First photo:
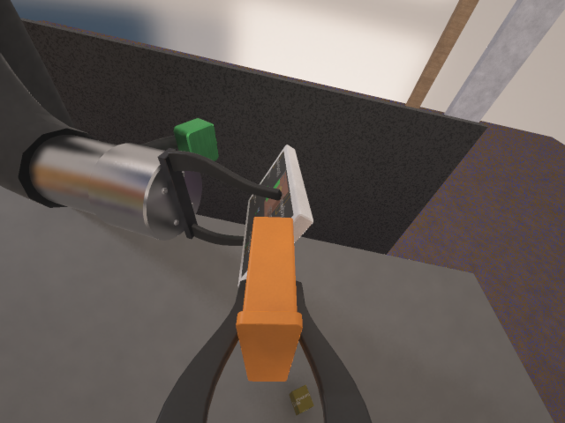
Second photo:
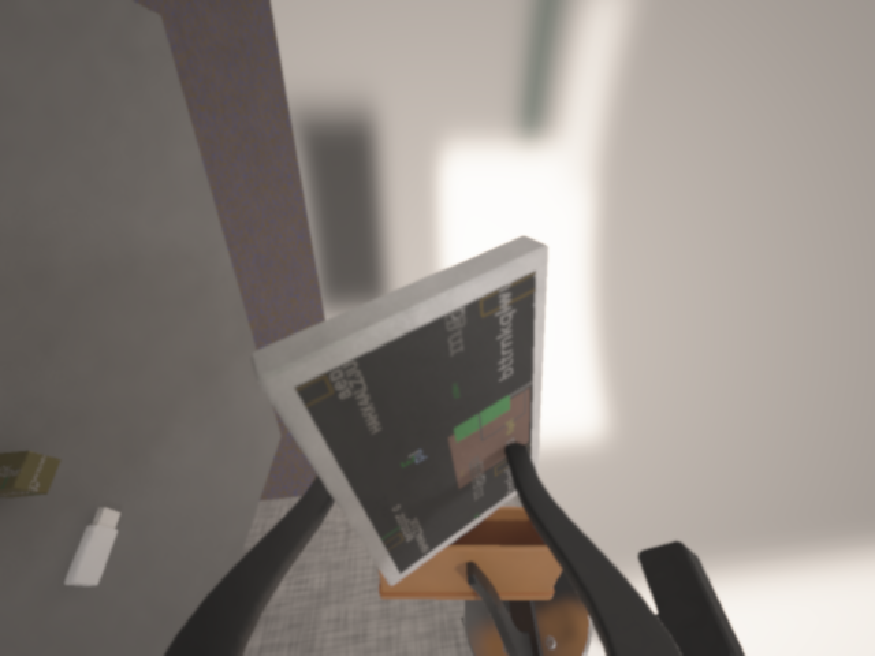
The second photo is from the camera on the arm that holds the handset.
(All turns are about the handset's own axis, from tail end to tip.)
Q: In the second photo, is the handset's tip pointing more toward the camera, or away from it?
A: Away
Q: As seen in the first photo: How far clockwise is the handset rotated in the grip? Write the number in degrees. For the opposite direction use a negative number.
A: +31.0
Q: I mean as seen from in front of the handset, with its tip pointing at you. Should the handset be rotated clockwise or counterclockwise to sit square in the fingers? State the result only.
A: Counterclockwise
